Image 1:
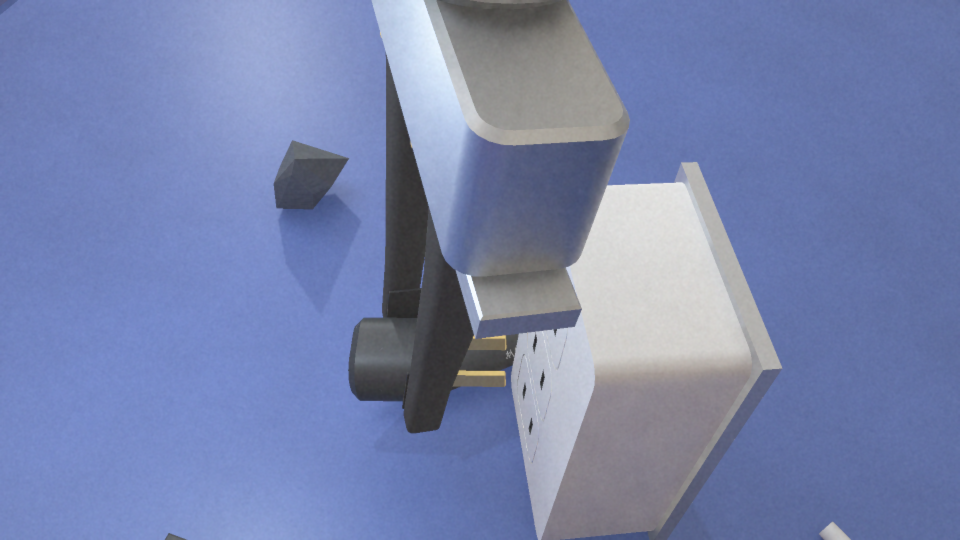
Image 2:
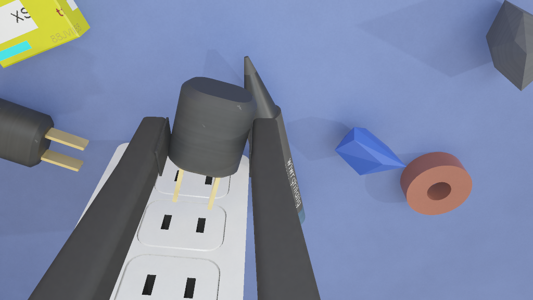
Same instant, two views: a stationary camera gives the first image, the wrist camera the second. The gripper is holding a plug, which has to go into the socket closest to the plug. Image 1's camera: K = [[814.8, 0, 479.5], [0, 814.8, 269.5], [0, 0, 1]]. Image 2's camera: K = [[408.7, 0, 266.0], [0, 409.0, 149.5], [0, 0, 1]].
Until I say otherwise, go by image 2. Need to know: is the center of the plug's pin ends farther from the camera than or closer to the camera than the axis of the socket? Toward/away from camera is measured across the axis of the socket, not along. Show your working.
Image 2: tip at (192, 201), socket at (183, 223)
Image 1: tip at (505, 360), socket at (538, 361)
Let g be the gap along the axis, d the offset away from image 2's camera, and s the offset to the right in image 2
s ≈ 3.0 mm
In image 2 it looks 7.9 mm out along the axis: 0.71 g + 0.71 d - 0.01 s = 7.9
In image 1 it looks 9.5 mm out along the axis: 0.98 g + 0.15 d + 0.12 s = 9.5
Solving: g = 9.0 mm, d = 2.2 mm
So: Farther
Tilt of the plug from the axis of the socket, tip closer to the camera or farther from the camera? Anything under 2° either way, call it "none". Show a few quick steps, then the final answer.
Tip at (192, 201)
30 mm back along its center line: (211, 129)
If it were straight, that would be at (195, 131)
The difference has a component of 3.9 px farther from the camera
At about 1.63 px/mm, that's 3.9 / 1.63 = 2.4 mm
Its tail end leans asin(2.4 / 30) = 5° that way, so its tip points closer to the camera
So: Closer
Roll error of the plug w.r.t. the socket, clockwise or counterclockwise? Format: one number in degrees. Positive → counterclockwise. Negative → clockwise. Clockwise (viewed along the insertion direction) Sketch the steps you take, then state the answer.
Across its tip, its midline runs from (173, 197) to (211, 205)
Matched to the socket, that would run from (173, 197) to (211, 205)
So it's rolled about 0°
So: 0
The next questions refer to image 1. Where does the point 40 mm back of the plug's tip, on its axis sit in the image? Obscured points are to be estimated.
(370, 358)
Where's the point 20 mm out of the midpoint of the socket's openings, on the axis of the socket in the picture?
(470, 366)
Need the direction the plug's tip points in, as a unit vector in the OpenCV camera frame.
[1.00, 0.01, -0.04]
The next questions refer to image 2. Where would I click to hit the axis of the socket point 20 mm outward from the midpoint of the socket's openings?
(184, 181)
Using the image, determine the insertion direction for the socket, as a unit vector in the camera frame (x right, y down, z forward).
[-0.13, 0.82, 0.56]
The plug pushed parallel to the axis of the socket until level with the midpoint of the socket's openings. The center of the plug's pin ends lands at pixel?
(192, 219)
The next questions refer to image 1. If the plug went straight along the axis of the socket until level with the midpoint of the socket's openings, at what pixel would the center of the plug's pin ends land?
(535, 358)
